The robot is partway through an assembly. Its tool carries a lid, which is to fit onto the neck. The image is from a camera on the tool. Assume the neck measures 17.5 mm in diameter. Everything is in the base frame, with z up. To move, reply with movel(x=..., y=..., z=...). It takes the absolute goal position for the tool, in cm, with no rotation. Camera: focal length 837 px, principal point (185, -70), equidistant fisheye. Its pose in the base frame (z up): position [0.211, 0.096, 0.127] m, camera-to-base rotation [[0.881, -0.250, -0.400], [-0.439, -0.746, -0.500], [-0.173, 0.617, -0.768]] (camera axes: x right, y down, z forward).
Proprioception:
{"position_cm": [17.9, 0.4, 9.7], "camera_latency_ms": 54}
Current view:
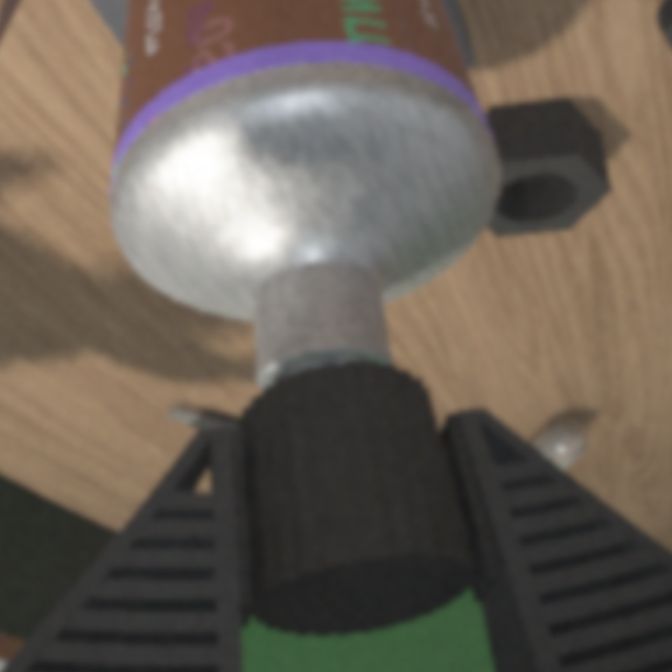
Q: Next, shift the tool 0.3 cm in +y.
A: movel(x=17.9, y=0.7, z=9.7)
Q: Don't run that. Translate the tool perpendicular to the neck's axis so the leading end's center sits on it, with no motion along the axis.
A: movel(x=17.7, y=0.1, z=9.7)
